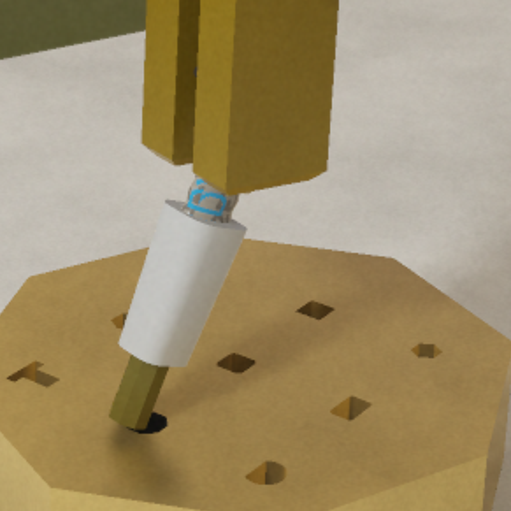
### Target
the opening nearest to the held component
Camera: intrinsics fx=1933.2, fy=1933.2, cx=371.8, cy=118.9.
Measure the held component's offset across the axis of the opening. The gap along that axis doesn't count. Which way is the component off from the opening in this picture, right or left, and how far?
Left, 3.4 mm
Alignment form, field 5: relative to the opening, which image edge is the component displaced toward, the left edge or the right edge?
Left edge
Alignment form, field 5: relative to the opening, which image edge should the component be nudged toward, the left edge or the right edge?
Right edge
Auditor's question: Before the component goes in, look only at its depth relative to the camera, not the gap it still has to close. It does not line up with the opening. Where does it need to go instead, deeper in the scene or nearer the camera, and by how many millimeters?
Deeper in the scene, 1.6 mm
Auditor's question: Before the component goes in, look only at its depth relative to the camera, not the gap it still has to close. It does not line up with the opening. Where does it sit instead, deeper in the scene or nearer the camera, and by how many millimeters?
Nearer the camera, 1.6 mm
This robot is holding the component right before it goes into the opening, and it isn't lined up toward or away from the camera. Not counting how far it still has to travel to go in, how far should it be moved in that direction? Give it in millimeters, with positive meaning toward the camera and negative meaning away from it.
-1.6 mm
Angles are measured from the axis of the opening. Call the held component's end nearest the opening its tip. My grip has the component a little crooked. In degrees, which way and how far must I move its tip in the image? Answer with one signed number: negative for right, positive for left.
-20°
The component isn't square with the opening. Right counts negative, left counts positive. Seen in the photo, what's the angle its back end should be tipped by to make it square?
20°
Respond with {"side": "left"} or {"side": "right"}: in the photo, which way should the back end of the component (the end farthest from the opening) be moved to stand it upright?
{"side": "left"}
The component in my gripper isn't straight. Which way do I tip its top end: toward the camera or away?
Toward the camera.
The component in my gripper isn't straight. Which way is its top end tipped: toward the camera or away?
Away from the camera.
